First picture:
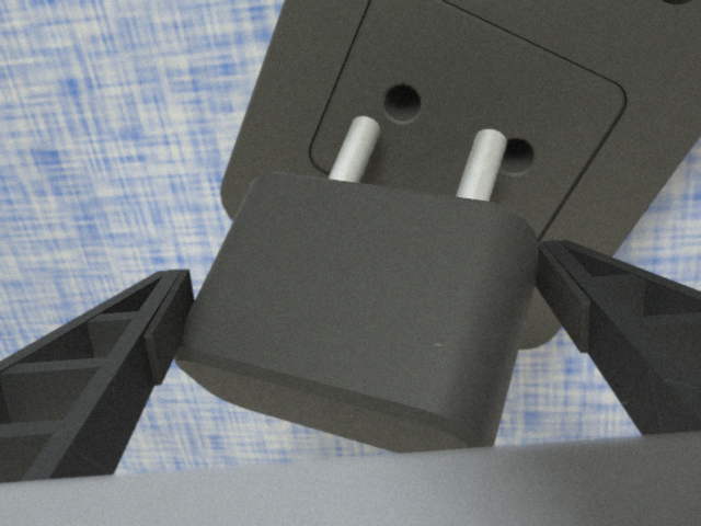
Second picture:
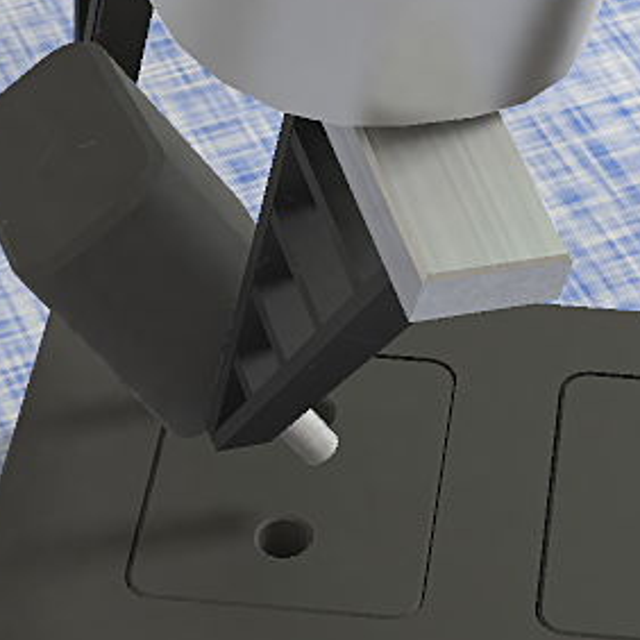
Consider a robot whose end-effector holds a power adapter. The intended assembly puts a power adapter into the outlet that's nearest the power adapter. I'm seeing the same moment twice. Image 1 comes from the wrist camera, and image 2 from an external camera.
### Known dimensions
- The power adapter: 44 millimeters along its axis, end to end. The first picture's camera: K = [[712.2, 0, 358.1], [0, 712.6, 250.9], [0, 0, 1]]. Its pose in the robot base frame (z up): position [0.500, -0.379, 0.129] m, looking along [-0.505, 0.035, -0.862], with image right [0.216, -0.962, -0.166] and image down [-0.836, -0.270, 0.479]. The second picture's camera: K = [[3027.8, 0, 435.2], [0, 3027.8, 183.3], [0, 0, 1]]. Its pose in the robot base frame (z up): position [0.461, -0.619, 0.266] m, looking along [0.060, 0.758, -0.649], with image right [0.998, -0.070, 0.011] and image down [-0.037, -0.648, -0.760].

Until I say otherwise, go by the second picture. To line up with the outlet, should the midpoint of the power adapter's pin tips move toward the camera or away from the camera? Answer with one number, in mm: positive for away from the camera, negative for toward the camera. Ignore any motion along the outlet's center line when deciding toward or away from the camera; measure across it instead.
-5
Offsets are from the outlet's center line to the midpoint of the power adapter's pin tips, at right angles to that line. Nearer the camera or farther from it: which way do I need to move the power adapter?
Nearer the camera.
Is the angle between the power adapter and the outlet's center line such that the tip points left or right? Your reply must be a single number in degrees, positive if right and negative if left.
34
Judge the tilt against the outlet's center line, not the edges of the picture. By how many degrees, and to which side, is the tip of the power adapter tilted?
34° to the right
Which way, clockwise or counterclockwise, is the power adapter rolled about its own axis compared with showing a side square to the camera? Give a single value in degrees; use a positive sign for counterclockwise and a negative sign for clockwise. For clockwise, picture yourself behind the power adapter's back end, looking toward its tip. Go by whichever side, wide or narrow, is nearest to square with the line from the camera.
-7
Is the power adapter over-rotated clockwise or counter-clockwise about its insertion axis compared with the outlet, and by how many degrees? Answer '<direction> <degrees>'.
counter-clockwise 29
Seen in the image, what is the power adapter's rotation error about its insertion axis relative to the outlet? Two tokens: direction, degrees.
anticlockwise 29
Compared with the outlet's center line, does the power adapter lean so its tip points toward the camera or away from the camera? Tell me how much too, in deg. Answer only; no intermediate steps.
toward, 4°
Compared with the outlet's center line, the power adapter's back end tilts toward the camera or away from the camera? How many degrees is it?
away, 4°
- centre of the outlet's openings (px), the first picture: [458, 130]
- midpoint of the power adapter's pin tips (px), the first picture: [427, 130]
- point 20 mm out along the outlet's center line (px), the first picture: [451, 182]
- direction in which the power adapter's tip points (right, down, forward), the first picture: [0.33, -0.84, 0.42]
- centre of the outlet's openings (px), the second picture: [296, 473]
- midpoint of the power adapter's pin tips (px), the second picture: [299, 410]
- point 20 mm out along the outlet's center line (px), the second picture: [292, 341]
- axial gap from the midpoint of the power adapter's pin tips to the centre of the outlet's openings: 5 mm
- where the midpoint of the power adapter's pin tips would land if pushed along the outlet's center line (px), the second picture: [300, 443]
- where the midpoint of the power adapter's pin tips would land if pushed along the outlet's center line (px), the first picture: [430, 118]
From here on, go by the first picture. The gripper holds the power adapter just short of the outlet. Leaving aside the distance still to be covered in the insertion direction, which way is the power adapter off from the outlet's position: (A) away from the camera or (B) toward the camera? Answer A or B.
B
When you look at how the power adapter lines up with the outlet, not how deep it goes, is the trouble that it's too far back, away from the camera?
No
